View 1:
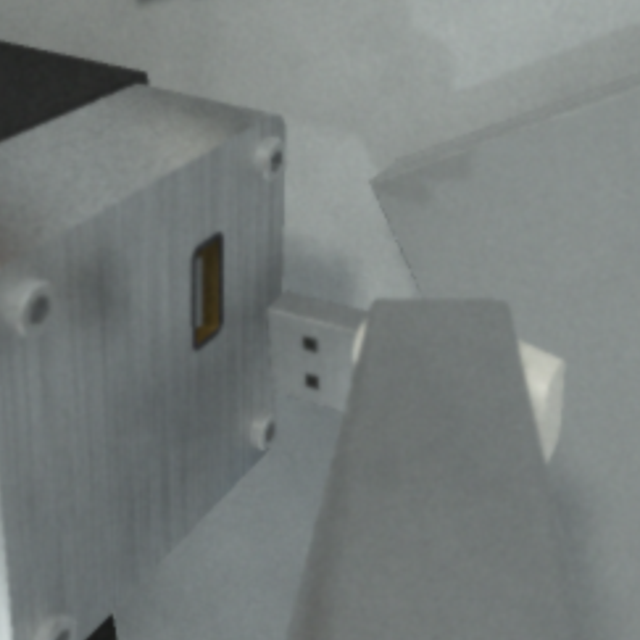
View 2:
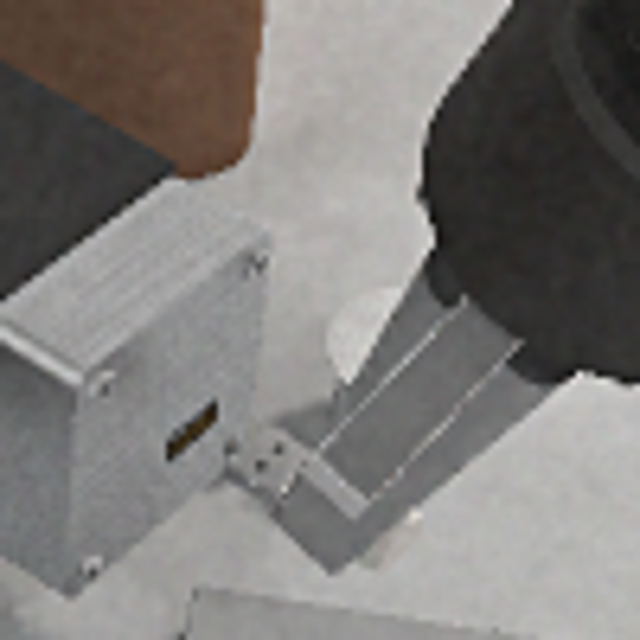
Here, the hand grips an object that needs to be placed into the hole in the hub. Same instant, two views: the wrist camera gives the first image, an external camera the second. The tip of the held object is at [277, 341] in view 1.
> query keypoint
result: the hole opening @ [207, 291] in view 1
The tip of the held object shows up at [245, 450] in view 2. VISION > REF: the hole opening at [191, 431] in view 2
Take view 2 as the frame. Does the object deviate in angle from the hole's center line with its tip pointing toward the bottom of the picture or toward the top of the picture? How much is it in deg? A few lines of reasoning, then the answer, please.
Tip at [245, 450]
30 mm back along its center line: [382, 532]
If it were straight, that would be at [379, 535]
The difference has a component of 3.3 px toward the top of the picture
At about 5.75 px/mm, that's 3.3 / 5.75 = 0.6 mm
Its tail end leans asin(0.6 / 30) = 1° that way, so its tip points toward the bottom of the picture
Answer: 1° down
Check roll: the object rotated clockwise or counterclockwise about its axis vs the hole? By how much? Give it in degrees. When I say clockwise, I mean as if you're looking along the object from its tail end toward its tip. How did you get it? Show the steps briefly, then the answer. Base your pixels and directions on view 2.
Across its tip, its midline runs from [224, 471] to [265, 430]
Matched to the hole, that would run from [224, 469] to [265, 432]
So it's rolled about 6° counterclockwise
Answer: 6° counterclockwise
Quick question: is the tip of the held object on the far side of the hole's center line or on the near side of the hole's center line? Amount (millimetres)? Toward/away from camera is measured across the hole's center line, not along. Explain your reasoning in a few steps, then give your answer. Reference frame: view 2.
View 2: tip at [245, 450], hole at [191, 431]
View 1: tip at [277, 341], hole at [207, 291]
Let g be the gap along the axis, d the offset away from view 2's camera, and s the offset downward in view 2
s ≈ -2.1 mm
In view 2 it looks 9.9 mm out along the axis: 0.91 g + 0.41 d = 9.9
In view 1 it looks 3.4 mm across the axis (down is positive): -0.95 d + 0.32 s = 3.4
Solving: g = 12.8 mm, d = -4.3 mm
Answer: 4.3 mm to the near side
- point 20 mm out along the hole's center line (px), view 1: [350, 332]
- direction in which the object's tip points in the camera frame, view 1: [-0.92, -0.19, 0.34]
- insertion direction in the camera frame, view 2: [-0.79, -0.47, 0.40]
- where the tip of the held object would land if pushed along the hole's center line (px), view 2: [189, 416]
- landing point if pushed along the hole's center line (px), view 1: [187, 314]
